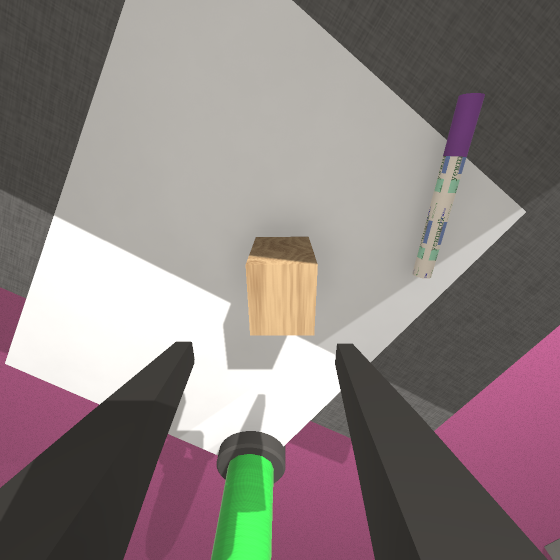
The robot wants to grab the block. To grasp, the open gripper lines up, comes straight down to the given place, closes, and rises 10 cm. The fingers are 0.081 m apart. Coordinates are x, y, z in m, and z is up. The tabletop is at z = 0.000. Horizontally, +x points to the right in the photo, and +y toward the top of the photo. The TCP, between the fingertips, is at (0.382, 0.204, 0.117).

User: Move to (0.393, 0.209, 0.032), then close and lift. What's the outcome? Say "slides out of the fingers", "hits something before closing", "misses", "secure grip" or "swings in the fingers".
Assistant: secure grip
